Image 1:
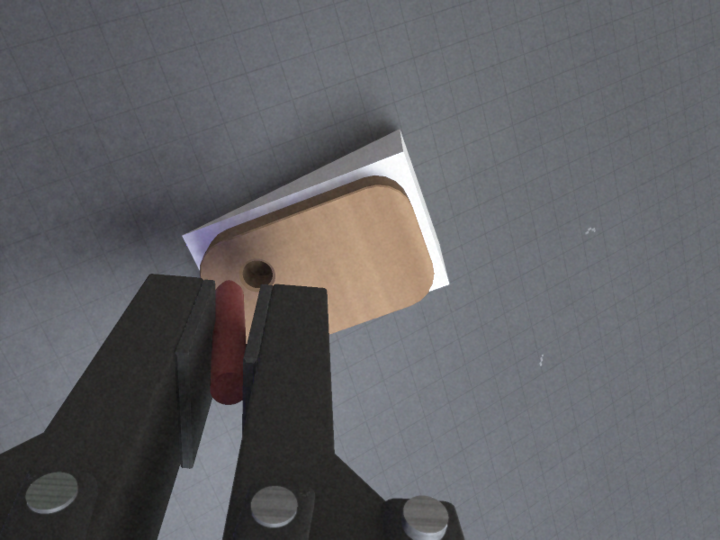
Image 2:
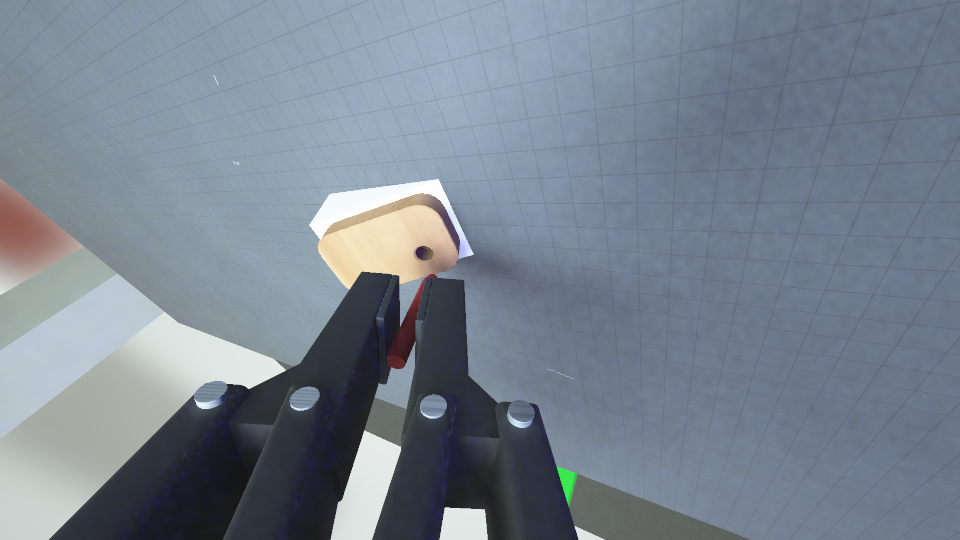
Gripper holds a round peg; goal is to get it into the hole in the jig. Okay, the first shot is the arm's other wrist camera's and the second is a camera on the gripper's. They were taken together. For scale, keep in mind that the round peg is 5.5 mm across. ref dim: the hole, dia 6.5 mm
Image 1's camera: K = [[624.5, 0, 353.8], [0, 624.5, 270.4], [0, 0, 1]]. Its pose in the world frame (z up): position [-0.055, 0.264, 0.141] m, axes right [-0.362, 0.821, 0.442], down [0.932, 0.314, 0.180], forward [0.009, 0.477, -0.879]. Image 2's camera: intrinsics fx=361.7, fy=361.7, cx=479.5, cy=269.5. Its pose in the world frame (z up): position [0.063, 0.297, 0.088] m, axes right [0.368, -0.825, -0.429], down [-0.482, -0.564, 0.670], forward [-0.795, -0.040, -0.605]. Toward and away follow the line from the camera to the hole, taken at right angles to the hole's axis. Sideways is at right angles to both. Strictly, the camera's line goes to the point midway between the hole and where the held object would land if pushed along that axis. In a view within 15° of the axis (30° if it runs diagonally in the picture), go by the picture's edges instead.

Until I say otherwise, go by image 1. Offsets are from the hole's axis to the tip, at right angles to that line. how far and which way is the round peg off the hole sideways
4.6 mm left

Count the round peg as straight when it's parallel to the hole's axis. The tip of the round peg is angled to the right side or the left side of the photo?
It is angled to the left side.
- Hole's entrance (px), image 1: (257, 275)
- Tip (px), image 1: (229, 288)
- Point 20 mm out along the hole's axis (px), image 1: (245, 316)
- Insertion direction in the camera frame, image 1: [-0.03, -0.37, 0.93]
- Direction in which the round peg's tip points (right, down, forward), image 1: [-0.18, -0.38, 0.91]
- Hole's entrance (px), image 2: (424, 254)
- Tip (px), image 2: (432, 277)
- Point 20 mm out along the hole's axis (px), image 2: (415, 291)
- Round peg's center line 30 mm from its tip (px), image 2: (402, 344)
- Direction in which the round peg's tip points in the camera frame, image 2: [0.17, -0.59, 0.79]
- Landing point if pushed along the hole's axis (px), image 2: (436, 258)
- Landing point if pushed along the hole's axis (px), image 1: (237, 267)
